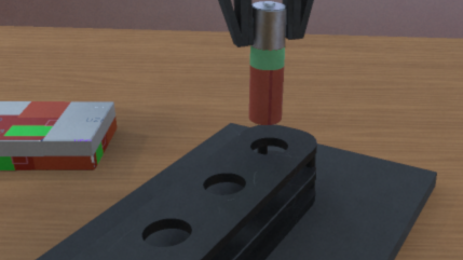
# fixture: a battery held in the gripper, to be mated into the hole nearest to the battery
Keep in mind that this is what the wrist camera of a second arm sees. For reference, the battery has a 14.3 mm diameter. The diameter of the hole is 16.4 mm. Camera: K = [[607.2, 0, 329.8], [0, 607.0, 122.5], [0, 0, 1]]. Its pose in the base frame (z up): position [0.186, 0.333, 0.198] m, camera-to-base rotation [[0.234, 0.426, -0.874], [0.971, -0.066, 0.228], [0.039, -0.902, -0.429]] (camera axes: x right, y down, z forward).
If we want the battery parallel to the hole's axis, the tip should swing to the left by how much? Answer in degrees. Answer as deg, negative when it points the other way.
-2
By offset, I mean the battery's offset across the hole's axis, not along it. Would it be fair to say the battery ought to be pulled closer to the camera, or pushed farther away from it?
pulled
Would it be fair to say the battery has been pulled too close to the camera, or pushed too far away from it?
pushed
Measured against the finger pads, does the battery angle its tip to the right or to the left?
left
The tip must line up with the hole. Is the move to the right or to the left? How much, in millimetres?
1.7 mm right
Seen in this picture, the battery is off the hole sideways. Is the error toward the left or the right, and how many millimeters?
Toward the left, 1.7 mm
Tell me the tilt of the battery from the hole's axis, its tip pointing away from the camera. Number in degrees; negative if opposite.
0
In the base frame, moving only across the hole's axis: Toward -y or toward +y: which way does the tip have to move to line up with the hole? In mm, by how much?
1.0 mm +y
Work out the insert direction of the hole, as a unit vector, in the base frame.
[0.00, 0.00, -1.00]
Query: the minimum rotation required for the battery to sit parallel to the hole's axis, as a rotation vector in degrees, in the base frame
[2, -1, 0]
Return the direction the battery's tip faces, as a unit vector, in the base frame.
[-0.01, -0.04, -1.00]
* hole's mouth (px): [269, 145]
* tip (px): [265, 118]
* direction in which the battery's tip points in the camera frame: [-0.08, 0.90, 0.43]
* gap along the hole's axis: 10.9 mm
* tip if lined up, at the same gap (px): [269, 123]
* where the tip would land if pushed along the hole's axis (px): [265, 141]
